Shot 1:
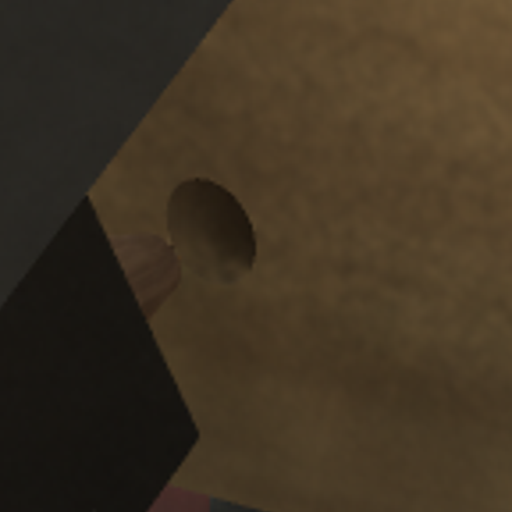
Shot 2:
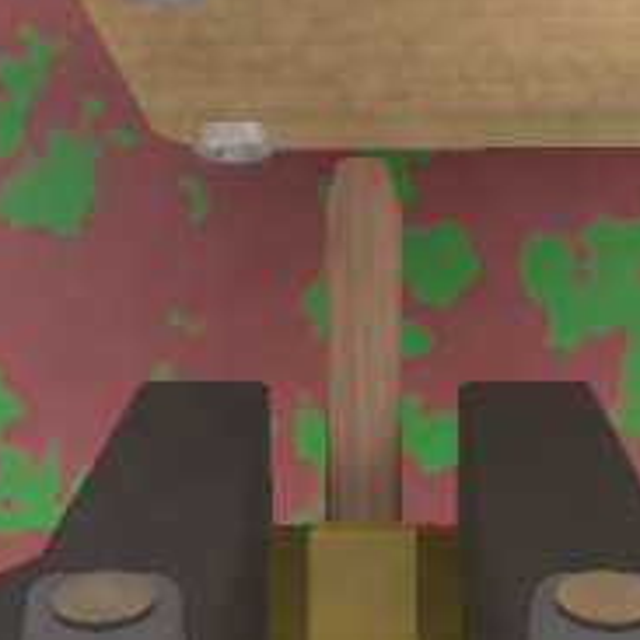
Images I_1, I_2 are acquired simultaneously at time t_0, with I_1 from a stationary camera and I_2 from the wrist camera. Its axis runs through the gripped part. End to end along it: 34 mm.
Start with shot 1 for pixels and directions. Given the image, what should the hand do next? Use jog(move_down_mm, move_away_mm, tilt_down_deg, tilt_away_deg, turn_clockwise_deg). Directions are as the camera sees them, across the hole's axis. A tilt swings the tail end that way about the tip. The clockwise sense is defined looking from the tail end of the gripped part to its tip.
jog(-0.1, 0.0, 0, 0, 0)
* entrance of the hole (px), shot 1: (210, 232)
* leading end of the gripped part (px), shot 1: (155, 263)
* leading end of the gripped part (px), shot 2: (362, 162)
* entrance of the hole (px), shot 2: (362, 94)
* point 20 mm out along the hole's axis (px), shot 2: (362, 406)
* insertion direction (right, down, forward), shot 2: [0.00, -0.99, 0.13]
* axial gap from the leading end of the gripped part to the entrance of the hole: 4.4 mm
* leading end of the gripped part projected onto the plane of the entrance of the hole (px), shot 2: (362, 94)
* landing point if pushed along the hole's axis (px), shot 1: (211, 233)
